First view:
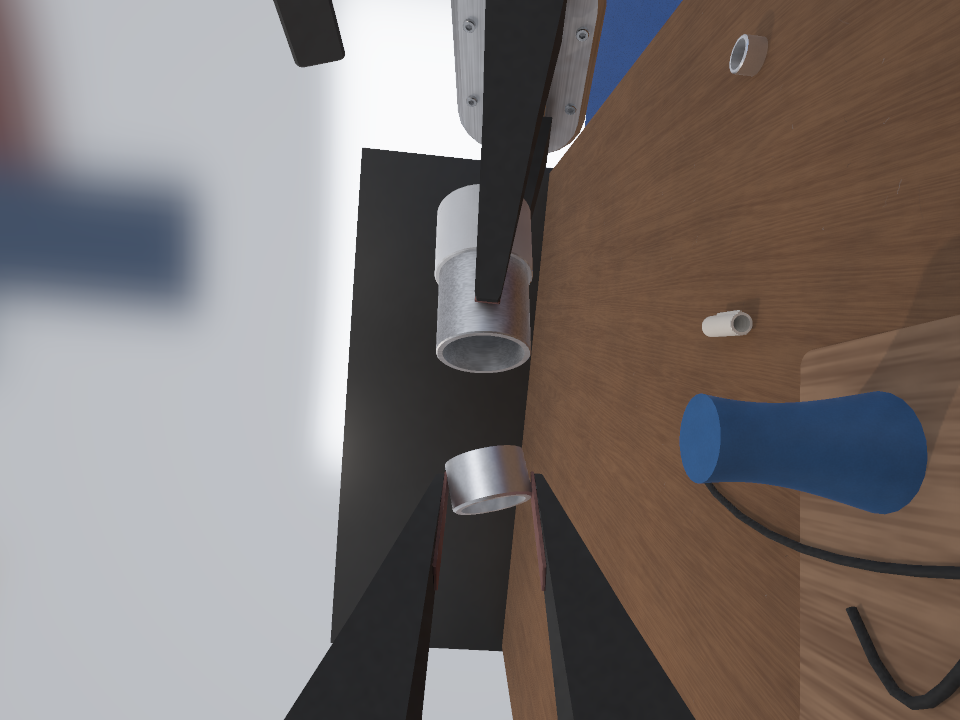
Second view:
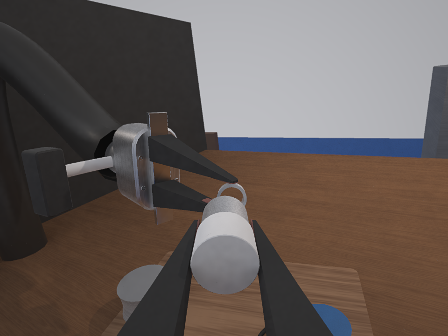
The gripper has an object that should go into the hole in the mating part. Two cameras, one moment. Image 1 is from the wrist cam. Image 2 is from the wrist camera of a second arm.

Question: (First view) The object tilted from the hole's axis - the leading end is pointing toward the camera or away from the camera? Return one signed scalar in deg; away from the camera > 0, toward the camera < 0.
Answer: -0.8
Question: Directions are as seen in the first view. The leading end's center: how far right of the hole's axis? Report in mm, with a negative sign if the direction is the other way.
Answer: 0.2
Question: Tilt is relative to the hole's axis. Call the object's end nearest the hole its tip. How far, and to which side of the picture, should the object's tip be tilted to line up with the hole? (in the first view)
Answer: 11.5° to the right
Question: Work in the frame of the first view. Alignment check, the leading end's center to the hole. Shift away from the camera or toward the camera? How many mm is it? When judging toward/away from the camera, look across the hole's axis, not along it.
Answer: Toward, 5.3 mm
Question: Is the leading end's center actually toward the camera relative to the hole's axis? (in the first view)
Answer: No
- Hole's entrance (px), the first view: (483, 354)
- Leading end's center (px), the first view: (484, 458)
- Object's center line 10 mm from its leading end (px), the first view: (490, 491)
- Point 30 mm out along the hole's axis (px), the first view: (483, 447)
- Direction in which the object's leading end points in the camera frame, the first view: [-0.20, -0.90, 0.39]
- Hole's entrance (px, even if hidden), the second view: (225, 216)
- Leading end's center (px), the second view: (231, 199)
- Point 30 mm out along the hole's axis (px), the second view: (225, 199)
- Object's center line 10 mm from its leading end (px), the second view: (231, 196)
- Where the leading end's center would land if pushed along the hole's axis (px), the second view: (232, 216)
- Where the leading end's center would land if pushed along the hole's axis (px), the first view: (484, 361)
